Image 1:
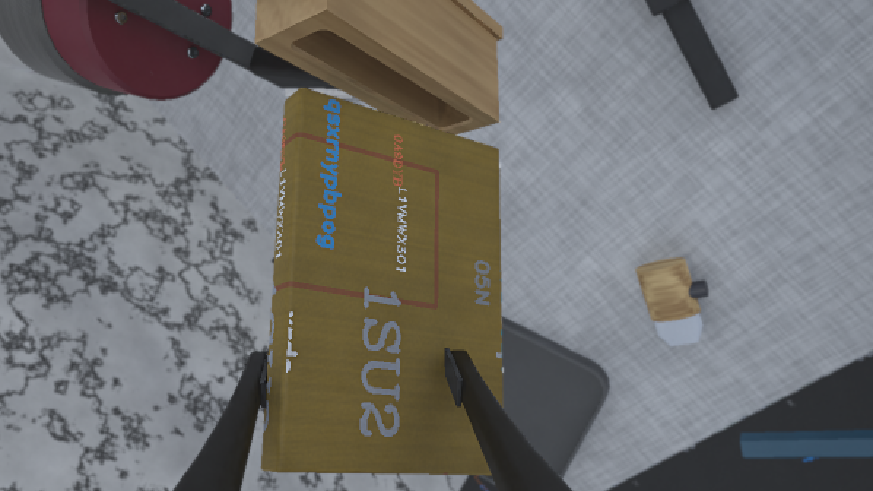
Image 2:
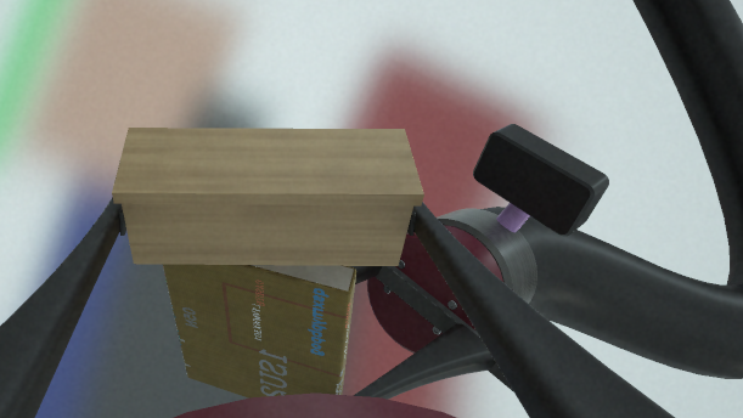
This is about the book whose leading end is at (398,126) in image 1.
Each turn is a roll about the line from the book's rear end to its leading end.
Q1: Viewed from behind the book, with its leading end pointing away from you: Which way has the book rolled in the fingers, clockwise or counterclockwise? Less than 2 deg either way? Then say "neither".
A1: clockwise

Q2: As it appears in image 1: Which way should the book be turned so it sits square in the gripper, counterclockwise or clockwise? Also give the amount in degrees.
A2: 29 deg counterclockwise
